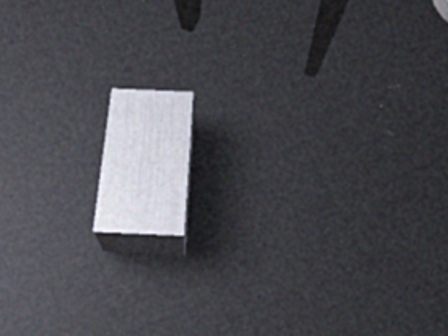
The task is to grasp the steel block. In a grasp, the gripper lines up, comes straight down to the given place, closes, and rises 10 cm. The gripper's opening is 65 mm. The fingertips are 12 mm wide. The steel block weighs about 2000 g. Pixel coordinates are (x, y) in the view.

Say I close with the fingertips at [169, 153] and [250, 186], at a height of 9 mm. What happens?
A finger hits the steel block on the way in.
